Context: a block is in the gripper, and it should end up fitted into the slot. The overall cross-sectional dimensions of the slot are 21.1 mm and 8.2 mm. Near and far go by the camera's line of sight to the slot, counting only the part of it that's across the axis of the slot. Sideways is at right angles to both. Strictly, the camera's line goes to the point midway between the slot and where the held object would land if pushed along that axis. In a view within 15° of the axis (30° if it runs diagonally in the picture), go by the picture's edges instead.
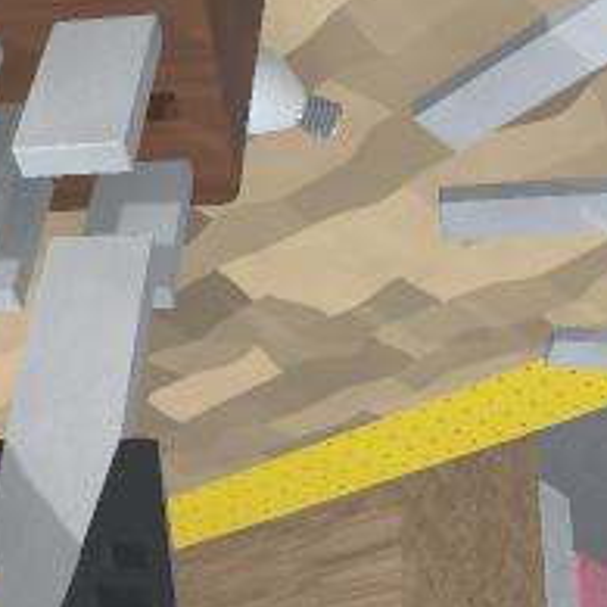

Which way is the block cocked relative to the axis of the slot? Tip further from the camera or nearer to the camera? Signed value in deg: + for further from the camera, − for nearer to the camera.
0
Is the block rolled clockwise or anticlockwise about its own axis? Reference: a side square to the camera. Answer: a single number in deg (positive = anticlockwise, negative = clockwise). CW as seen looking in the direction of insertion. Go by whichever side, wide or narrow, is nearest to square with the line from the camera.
21
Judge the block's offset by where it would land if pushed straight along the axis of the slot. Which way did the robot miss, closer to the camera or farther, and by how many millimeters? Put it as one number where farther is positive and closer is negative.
+4.4 mm
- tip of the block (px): x=105, y=245
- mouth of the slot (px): x=128, y=108
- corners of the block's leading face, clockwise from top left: x=53, y=237, x=151, y=233, x=157, y=254, x=62, y=257
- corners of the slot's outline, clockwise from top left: x=75, y=97, x=174, y=91, x=180, y=120, x=84, y=125
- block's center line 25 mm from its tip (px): x=83, y=357
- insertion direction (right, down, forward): [0.00, -0.87, 0.49]
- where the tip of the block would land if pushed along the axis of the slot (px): x=132, y=124
